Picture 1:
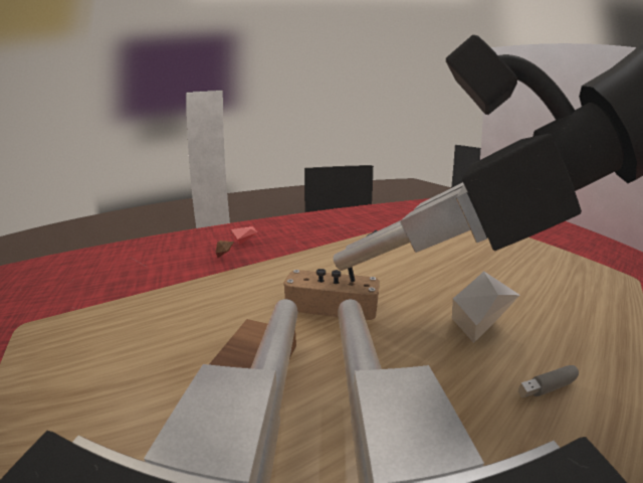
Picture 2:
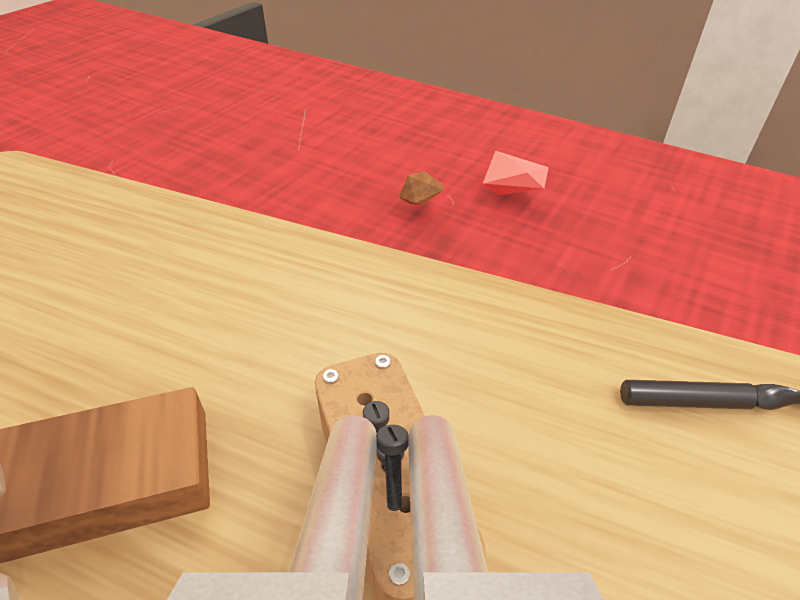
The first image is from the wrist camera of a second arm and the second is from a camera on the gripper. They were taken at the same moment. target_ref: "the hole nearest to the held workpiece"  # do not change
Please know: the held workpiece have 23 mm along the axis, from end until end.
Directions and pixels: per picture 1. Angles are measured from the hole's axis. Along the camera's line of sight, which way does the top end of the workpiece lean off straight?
Away from the camera
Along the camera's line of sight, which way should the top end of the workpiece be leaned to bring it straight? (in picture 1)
Toward the camera
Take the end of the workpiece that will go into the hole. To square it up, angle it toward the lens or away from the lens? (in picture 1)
Away from the lens
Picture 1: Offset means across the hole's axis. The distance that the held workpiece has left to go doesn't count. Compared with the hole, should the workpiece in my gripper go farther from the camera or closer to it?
It should go farther from the camera.
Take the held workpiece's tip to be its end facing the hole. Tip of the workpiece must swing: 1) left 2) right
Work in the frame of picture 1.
1
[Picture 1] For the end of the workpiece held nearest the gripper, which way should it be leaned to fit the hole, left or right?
right
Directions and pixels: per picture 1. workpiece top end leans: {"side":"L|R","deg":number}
{"side":"L","deg":14.9}
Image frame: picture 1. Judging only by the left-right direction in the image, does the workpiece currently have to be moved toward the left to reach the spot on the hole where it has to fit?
Yes
